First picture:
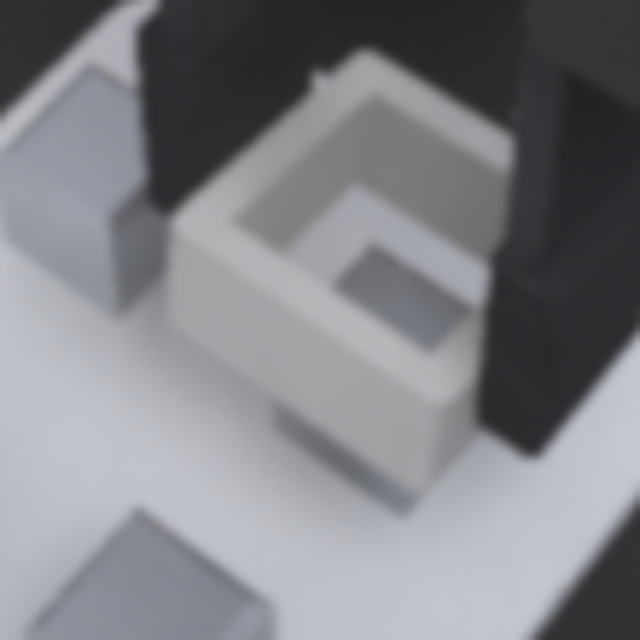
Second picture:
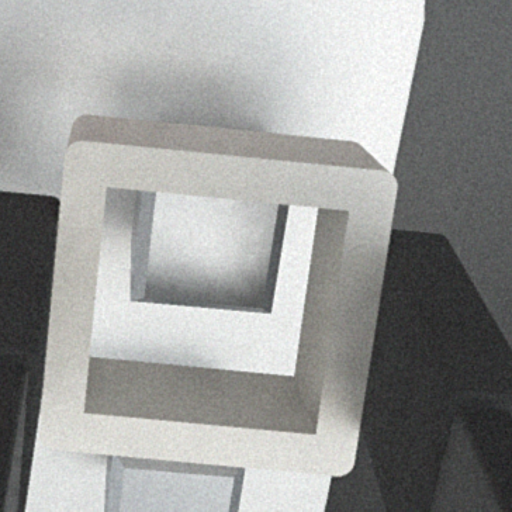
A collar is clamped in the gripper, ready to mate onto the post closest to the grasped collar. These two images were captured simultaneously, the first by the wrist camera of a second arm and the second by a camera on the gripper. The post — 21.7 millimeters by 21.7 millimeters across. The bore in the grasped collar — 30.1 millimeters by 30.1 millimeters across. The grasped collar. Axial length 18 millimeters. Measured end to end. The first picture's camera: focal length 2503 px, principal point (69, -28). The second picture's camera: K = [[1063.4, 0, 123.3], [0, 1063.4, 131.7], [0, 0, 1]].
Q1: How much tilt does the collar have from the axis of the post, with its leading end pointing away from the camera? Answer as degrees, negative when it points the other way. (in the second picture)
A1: 10
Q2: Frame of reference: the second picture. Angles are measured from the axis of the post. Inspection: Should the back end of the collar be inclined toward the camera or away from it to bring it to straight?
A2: The back end should be inclined 10° away from the camera.
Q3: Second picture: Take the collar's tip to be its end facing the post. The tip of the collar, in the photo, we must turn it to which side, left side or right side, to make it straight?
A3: right
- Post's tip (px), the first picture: (390, 332)
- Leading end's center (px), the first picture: (381, 309)
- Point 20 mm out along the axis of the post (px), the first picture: (394, 249)
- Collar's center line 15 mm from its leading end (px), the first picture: (397, 232)
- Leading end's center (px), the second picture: (203, 267)
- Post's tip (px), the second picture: (210, 250)
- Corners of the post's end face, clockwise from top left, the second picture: (156, 190), (278, 201), (261, 308), (144, 297)
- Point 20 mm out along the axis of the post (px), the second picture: (219, 323)
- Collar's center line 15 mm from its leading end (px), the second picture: (211, 305)
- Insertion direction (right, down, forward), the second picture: [0.02, -0.36, 0.93]
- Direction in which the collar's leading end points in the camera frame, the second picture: [0.00, -0.20, 0.98]
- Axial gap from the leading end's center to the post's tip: 5.0 mm
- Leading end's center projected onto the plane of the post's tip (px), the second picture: (201, 251)
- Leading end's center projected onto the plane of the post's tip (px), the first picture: (380, 329)
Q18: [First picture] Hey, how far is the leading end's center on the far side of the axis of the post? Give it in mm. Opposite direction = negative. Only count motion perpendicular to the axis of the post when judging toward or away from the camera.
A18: 0.5
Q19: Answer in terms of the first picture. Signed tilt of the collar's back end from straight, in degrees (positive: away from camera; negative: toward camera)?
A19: +8°
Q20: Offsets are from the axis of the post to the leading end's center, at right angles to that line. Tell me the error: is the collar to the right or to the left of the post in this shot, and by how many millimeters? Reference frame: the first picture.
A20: To the left, 1.2 millimeters
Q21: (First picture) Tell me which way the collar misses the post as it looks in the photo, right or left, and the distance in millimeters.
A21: Left, 1.2 millimeters
